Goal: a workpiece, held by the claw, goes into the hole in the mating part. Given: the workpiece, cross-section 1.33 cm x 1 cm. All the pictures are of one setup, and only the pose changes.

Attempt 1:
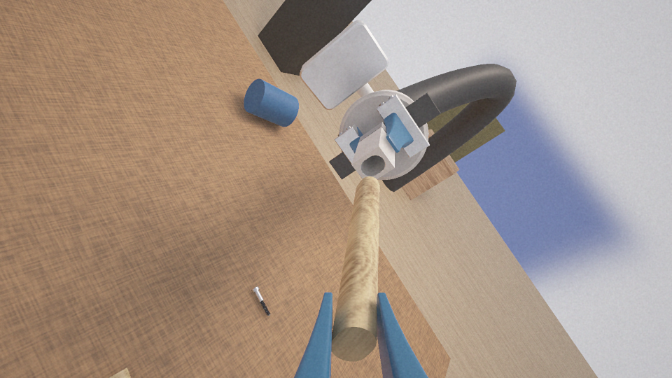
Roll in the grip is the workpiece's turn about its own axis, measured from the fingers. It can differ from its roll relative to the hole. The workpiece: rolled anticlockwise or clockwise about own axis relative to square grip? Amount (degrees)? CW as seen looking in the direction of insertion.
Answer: clockwise, 30 degrees
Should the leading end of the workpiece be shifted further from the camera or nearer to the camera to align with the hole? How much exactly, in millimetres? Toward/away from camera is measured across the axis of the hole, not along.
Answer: nearer, 2.6 mm
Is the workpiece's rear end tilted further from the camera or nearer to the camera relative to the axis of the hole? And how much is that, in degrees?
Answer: 0 degrees
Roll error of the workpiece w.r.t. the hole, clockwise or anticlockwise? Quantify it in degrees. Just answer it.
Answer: anticlockwise, 22 degrees
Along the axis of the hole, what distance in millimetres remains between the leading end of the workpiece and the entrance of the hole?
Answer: 23.9 mm

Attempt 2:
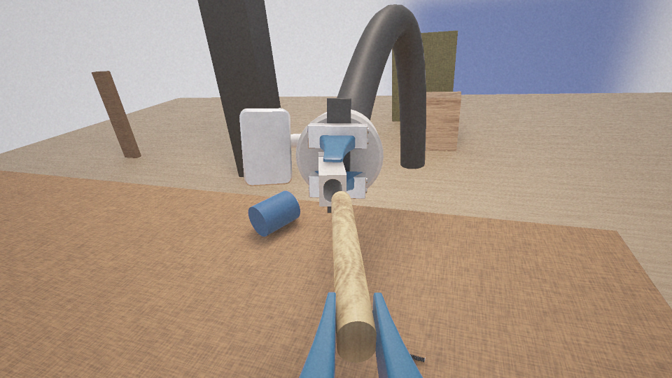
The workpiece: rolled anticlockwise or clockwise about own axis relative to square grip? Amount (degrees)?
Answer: 0 degrees
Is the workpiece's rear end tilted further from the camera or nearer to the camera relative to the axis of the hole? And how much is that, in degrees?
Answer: 0 degrees
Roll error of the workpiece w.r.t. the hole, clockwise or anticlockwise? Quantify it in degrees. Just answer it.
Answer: 0 degrees
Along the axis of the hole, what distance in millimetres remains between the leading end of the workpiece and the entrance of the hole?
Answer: 19.0 mm
